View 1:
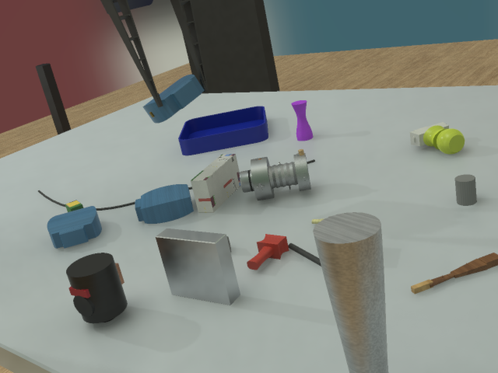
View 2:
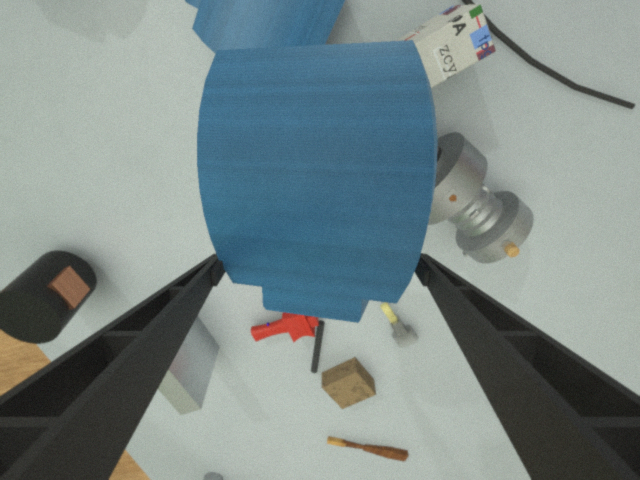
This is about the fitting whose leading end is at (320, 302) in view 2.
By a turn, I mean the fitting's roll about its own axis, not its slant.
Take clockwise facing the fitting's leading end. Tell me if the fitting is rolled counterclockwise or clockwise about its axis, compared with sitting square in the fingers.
counterclockwise

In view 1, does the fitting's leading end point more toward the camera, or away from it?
toward

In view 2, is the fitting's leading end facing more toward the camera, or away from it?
away
